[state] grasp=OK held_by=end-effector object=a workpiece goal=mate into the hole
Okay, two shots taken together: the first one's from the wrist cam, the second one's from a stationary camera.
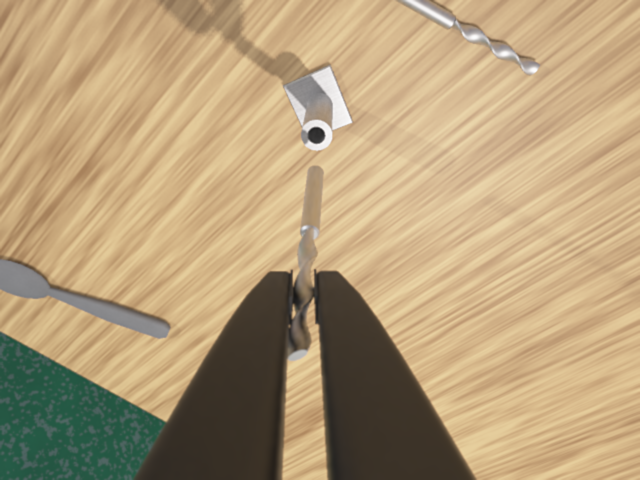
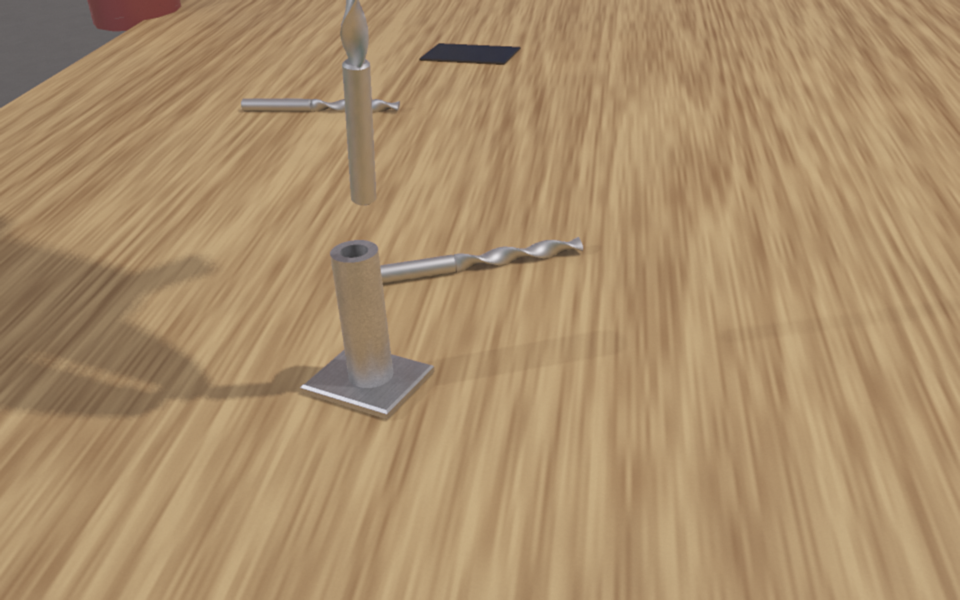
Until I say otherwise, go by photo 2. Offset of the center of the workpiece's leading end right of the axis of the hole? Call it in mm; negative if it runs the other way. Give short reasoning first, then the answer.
Leading end at [363, 200], hole at [354, 251]
Gap along the axis ≈ 16.7 mm
Pushed straight in, it lands at [371, 261]
Its miss has a component of 15.9 px right
Scale that way ≈ 3.98 px/mm
Offset = 15.9 / 3.98 = 4.0 mm
Final answer: 4.0
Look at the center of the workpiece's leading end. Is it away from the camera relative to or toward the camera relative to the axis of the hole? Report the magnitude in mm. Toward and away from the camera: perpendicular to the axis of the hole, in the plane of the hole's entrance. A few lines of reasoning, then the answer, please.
Photo 2: leading end at [363, 200], hole at [354, 251]
Photo 1: leading end at [315, 171], hole at [316, 135]
Let g be the gap along the axis, d the offset away from photo 2's camera, and s the offset to the right in photo 2
s ≈ 4.0 mm
In photo 2 it looks 11.8 mm out along the axis: 0.89 g + 0.45 d = 11.8
In photo 1 it looks 13.0 mm out along the axis: 0.35 g - 0.87 d + 0.35 s = 13.0
Solving: g = 16.6 mm, d = -6.6 mm
Final answer: toward, 6.6 mm
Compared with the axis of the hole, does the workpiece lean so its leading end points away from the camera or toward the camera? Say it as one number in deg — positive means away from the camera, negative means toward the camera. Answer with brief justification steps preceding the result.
Leading end at [363, 200]
30 mm back along its center line: [357, 84]
If it were straight, that would be at [348, 78]
The difference has a component of 5.3 px toward the camera
At about 1.37 px/mm, that's 5.3 / 1.37 = 3.9 mm
Its tail end leans asin(3.9 / 30) = 7° that way, so its leading end points away from the camera
Final answer: 7
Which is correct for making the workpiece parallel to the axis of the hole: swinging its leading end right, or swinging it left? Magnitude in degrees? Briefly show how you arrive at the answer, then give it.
Leading end at [363, 200]
30 mm back along its center line: [357, 84]
If it were straight, that would be at [348, 78]
The difference has a component of 7.8 px right
At about 4.49 px/mm, that's 7.8 / 4.49 = 1.7 mm
Its tail end leans asin(1.7 / 30) = 3° that way, so its leading end points left
Final answer: right, 3°
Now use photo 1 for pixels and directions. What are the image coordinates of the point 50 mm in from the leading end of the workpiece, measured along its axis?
[306, 267]
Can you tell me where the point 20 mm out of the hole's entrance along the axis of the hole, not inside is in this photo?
[314, 155]
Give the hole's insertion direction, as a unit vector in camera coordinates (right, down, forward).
[0.03, -0.54, 0.84]
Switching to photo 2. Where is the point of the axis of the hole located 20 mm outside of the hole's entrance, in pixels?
[344, 178]
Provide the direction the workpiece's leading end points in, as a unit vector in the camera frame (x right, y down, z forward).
[-0.03, 0.79, 0.61]
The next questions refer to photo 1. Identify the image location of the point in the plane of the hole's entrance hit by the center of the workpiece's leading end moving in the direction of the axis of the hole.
[317, 153]
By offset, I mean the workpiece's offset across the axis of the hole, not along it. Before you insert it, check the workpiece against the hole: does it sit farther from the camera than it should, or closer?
Farther
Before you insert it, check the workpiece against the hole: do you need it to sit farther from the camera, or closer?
Closer
